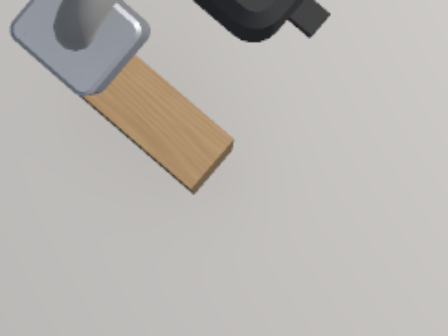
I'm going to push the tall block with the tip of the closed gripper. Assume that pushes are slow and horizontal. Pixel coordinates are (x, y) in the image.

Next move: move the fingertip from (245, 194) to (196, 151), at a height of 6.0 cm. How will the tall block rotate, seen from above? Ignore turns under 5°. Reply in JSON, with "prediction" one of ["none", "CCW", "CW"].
{"prediction": "none"}
